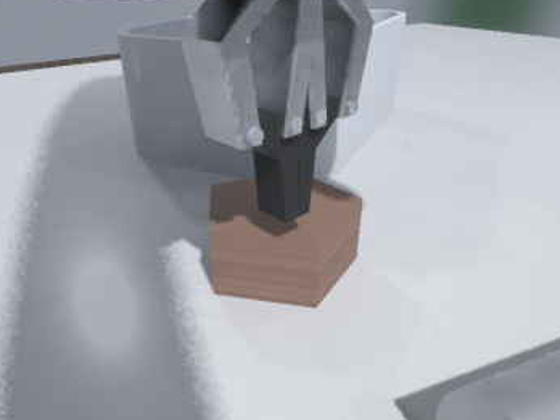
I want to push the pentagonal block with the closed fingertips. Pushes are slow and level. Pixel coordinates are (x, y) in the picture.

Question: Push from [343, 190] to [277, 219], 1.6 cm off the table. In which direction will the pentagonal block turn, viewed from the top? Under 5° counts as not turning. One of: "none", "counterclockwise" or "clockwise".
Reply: counterclockwise

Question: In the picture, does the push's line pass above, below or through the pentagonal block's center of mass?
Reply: Above it

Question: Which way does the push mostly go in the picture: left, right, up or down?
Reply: left
